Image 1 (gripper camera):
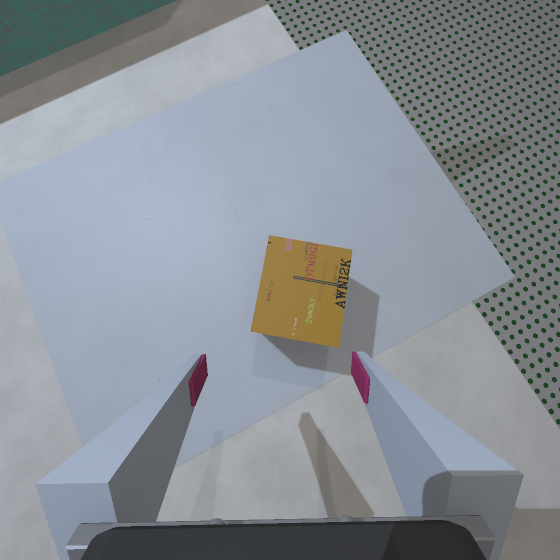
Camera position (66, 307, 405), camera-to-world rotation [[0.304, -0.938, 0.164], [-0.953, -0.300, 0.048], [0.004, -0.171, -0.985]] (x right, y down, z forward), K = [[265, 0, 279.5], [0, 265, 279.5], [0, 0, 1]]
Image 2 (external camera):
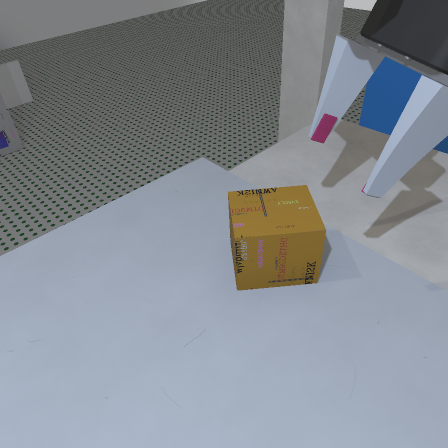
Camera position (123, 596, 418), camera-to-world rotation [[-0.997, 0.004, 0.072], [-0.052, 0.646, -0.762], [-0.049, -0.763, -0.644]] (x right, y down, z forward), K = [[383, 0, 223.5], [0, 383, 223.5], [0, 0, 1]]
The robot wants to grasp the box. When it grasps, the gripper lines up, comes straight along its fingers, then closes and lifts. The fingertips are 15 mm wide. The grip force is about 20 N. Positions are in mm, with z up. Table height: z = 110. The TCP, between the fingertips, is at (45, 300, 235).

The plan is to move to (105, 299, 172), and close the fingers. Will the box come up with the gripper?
Yes

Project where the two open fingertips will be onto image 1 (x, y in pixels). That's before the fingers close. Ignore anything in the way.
(250, 287) and (350, 285)
